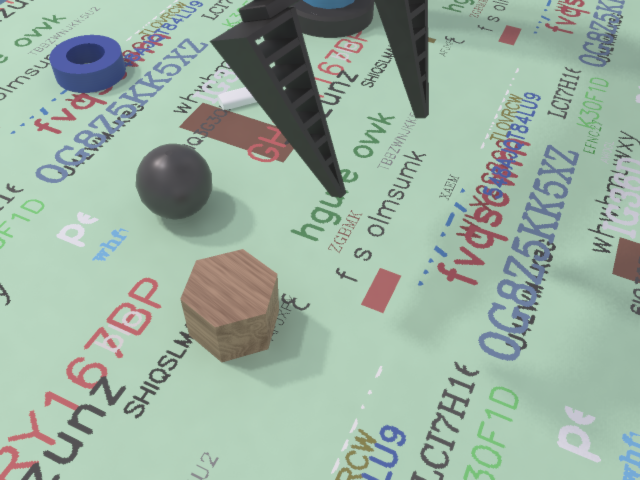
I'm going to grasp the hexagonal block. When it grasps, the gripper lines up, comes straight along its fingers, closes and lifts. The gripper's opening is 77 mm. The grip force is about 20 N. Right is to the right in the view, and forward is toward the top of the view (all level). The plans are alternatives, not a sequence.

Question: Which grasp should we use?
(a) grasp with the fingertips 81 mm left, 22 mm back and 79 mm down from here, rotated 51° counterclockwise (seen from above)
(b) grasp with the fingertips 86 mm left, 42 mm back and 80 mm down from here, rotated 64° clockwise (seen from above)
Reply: (b)

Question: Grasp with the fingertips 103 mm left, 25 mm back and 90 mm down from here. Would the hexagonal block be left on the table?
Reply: Yes.

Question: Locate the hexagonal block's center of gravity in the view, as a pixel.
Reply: (232, 305)

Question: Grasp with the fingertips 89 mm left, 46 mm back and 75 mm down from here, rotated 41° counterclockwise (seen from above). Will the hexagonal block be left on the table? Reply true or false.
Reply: false

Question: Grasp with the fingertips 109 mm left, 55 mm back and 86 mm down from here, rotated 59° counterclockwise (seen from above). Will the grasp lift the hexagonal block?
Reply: No

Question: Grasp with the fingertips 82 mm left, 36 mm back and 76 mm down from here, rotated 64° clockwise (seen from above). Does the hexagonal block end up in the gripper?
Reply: Yes

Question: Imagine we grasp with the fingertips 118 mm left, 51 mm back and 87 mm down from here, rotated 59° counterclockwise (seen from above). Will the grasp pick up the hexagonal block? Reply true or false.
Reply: false

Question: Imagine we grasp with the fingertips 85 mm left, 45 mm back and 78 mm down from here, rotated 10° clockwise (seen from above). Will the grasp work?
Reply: Yes

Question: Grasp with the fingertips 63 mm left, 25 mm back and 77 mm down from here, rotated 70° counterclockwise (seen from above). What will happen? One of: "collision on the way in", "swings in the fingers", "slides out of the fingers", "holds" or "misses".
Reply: slides out of the fingers

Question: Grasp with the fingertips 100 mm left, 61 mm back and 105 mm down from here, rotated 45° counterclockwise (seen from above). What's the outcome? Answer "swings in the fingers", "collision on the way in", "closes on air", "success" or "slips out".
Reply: collision on the way in

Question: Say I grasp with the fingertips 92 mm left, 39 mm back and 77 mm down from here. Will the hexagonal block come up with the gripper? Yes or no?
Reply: Yes

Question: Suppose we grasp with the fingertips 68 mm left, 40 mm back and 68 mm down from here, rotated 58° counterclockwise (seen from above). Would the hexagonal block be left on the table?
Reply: No.

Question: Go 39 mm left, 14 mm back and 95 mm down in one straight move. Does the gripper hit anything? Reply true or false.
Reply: true
